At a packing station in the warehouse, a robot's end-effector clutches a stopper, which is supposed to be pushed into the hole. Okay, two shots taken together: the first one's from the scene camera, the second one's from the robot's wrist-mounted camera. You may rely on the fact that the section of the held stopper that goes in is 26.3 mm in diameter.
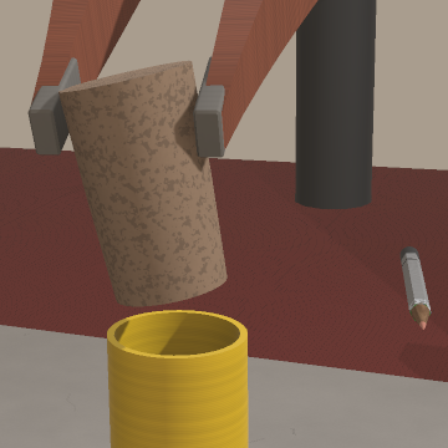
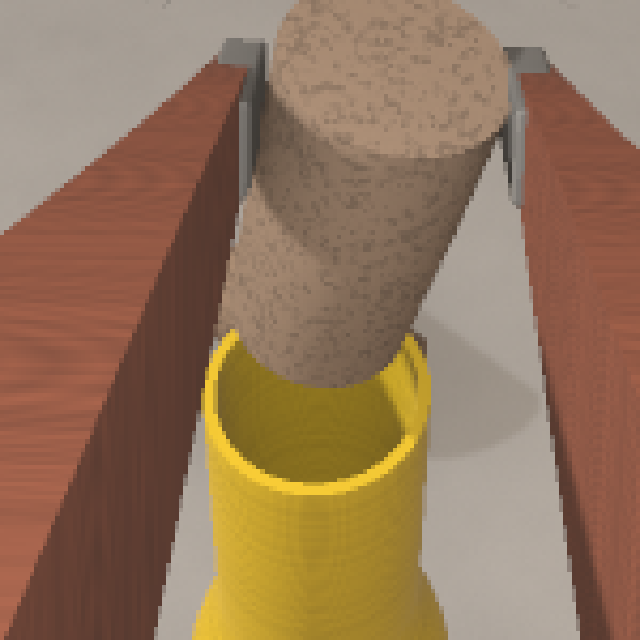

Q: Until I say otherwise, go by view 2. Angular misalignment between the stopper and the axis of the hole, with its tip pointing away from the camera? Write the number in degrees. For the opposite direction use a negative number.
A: +2
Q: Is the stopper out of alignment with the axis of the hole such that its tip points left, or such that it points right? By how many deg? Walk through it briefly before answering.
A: Tip at (319, 306)
30 mm back along its center line: (367, 154)
If it were straight, that would be at (318, 146)
The difference has a component of 49.0 px right
At about 8.34 px/mm, that's 49.0 / 8.34 = 5.9 mm
Its tail end leans asin(5.9 / 30) = 11° that way, so its tip points left
Final answer: 11° left
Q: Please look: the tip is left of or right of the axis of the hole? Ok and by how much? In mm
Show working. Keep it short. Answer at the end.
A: Tip at (319, 306), hole at (317, 388)
Gap along the axis ≈ 11.6 mm
Pushed straight in, it lands at (319, 361)
Its miss has a component of 3.0 px right
Scale that way ≈ 7.42 px/mm
Offset = 3.0 / 7.42 = 0.4 mm
Final answer: 0.4 mm right
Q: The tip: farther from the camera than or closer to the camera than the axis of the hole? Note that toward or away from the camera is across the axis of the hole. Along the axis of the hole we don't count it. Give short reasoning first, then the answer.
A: View 2: tip at (319, 306), hole at (317, 388)
View 1: tip at (171, 288), hole at (176, 332)
Let g be the gap along the axis, d the offset away from view 2's camera, and s the offset to the right in view 2
s ≈ 0.4 mm
In view 2 it looks 10.0 mm out along the axis: 0.57 g + 0.82 d = 10.0
In view 1 it looks 9.5 mm out along the axis: 0.94 g - 0.34 d + 0.05 s = 9.5
Solving: g = 11.6 mm, d = 4.1 mm
Final answer: Farther
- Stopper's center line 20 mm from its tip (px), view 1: (151, 196)
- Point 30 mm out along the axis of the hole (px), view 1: (174, 198)
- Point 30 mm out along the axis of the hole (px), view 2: (315, 238)
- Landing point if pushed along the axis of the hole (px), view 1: (172, 339)
